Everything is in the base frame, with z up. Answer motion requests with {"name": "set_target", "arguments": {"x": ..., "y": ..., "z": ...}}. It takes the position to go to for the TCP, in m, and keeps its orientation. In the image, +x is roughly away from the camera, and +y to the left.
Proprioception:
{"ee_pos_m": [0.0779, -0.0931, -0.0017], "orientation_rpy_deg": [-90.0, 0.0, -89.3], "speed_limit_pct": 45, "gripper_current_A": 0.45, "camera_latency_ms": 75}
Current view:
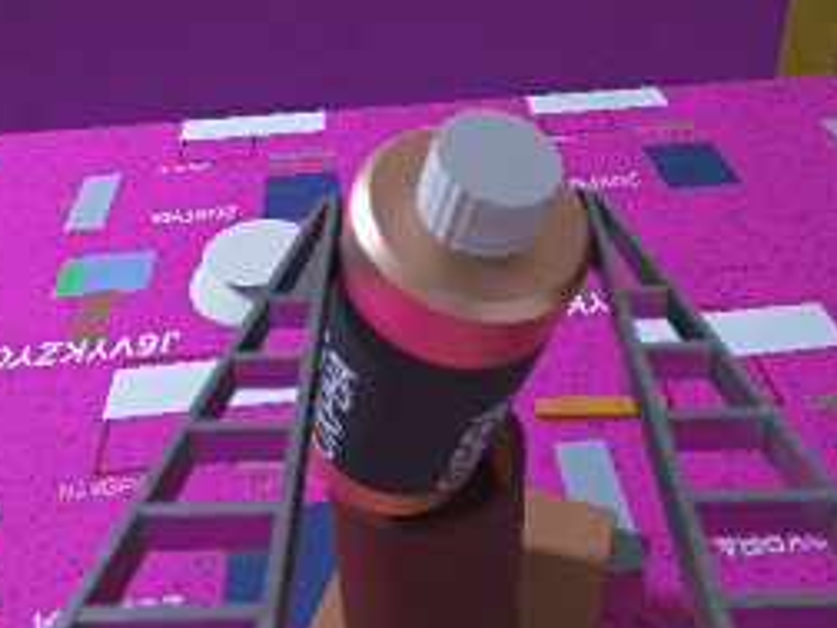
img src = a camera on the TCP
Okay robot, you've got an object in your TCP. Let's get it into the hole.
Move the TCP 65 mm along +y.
{"name": "set_target", "arguments": {"x": 0.0779, "y": -0.0281, "z": -0.0017}}

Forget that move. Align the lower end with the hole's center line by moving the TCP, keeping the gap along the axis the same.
{"name": "set_target", "arguments": {"x": 0.0828, "y": -0.1004, "z": -0.0017}}
